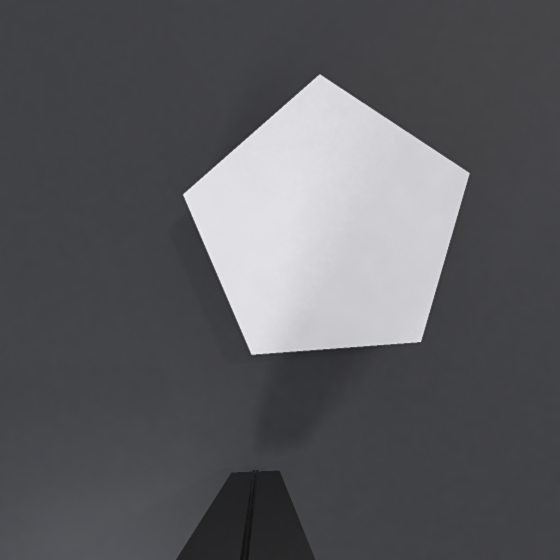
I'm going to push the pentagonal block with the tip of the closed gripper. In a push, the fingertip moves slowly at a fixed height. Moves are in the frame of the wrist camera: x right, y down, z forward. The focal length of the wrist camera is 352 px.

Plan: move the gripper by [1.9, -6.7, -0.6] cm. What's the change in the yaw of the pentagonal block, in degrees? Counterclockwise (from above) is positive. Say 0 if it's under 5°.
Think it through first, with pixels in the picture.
The push goes from [256, 485] to [315, 278].
In the picture, it goes mostly up.
The center of mass is at [324, 232].
The push's line passes through the center of mass.
Pushing up, through the center of mass, slides it with almost no turn.
Answer: 0

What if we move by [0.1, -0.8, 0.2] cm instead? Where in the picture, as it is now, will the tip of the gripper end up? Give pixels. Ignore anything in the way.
[260, 458]

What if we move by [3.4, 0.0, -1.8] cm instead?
[377, 523]

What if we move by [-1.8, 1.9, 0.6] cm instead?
[204, 532]
